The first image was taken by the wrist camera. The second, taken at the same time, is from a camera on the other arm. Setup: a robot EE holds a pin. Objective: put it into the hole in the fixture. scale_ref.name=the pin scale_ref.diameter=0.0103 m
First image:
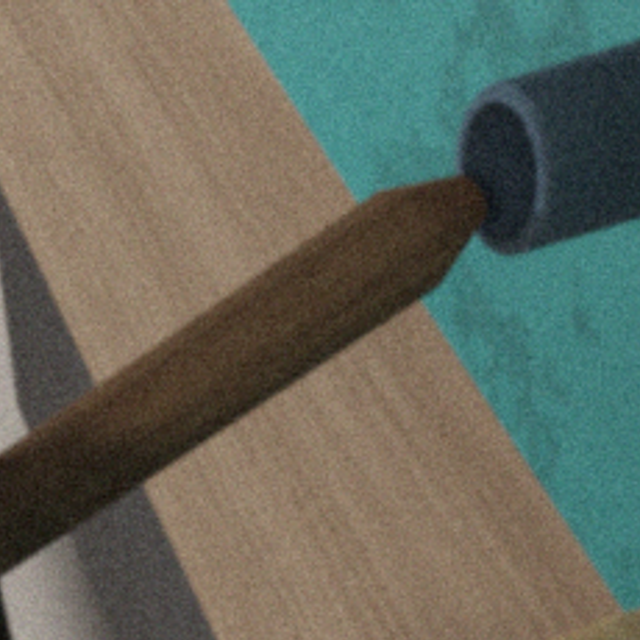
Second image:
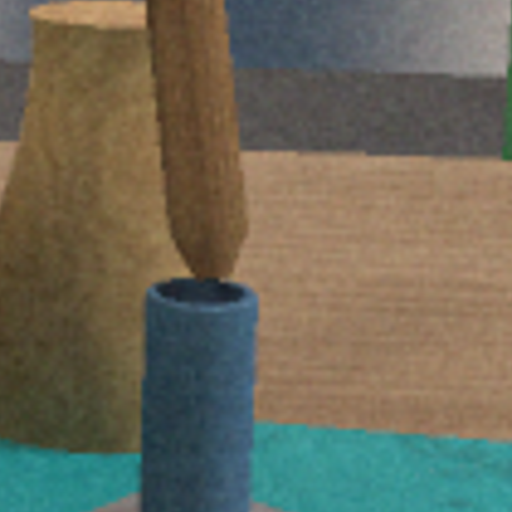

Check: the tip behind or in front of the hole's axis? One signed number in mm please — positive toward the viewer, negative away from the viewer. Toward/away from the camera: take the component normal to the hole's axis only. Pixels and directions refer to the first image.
-3
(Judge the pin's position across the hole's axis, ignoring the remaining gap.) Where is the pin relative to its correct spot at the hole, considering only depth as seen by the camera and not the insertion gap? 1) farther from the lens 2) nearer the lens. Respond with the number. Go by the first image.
1
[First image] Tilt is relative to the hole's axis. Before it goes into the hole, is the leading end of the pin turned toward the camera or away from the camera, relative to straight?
toward
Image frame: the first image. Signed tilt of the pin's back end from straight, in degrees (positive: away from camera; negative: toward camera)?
+6°
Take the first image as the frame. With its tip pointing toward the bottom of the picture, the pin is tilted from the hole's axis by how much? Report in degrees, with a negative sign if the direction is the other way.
-19
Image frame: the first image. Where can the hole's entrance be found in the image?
x=497, y=173
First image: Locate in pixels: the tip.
x=470, y=197
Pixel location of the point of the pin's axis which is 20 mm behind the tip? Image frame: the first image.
x=271, y=331
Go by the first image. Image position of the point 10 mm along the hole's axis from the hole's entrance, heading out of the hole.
x=384, y=207
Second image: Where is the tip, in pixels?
x=213, y=278
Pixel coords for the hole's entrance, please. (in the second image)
x=201, y=291
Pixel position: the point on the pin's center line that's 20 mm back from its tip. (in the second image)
x=197, y=124
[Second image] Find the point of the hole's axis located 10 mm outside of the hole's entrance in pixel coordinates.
x=204, y=215
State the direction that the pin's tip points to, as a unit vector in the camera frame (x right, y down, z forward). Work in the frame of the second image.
[0.09, 0.99, -0.14]
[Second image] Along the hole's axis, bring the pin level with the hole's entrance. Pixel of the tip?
x=213, y=285
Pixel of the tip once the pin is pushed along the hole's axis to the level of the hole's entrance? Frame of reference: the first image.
x=480, y=194
